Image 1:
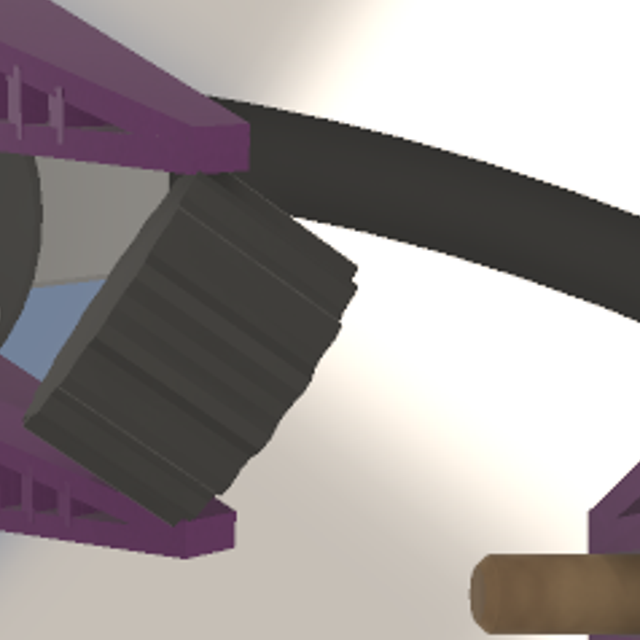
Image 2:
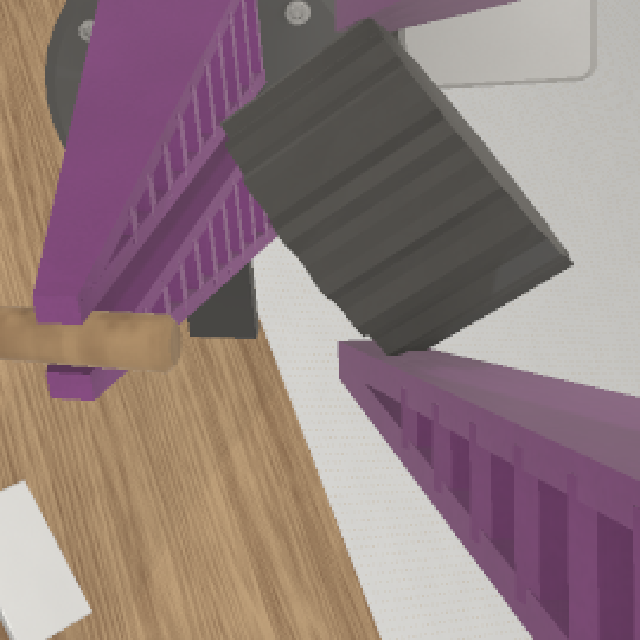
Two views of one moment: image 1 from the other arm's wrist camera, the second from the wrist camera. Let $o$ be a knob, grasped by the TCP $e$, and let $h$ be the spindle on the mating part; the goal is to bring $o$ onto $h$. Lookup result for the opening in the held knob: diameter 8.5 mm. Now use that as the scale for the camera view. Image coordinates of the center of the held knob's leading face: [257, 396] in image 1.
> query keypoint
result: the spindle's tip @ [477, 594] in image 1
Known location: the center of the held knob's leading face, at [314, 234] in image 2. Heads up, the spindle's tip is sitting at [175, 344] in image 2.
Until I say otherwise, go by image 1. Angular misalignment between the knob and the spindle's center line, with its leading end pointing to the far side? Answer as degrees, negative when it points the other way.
11
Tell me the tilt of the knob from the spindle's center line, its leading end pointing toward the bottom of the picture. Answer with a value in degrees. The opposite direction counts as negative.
33
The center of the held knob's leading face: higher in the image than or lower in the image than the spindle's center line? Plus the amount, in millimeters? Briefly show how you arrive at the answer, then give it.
Leading end at [257, 396], spindle at [477, 594]
Gap along the axis ≈ 21.4 mm
Pushed straight on, it lands at [454, 394]
Its miss has a component of 199.8 px toward the top of the picture
Scale that way ≈ 9.48 px/mm
Offset = 199.8 / 9.48 = 21.1 mm
Answer: 21.1 mm higher
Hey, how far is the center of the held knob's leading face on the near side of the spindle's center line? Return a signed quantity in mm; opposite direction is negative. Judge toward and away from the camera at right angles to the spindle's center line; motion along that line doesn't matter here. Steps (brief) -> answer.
Image 1: leading end at [257, 396], spindle at [477, 594]
Image 2: leading end at [314, 234], spindle at [175, 344]
Let g be the gap along the axis, d the offset away from image 1's camera, and s the offset downward in image 1
s ≈ -21.1 mm
In image 1 it looks 23.0 mm out along the axis: 0.97 g + 0.25 d + 0.02 s = 23.0
In image 2 it looks 15.4 mm out along the axis: 0.96 g - 0.24 d + 0.12 s = 15.4
Solving: g = 21.4 mm, d = 10.8 mm
Answer: -10.8
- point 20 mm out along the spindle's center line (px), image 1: [280, 594]
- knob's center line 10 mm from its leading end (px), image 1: [183, 344]
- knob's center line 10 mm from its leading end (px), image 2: [389, 185]
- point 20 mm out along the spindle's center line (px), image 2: [327, 354]
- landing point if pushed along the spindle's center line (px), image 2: [136, 231]
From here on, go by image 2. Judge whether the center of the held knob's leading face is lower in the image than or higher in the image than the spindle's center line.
higher
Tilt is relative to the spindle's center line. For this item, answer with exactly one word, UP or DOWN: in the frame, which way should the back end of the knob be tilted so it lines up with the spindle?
DOWN
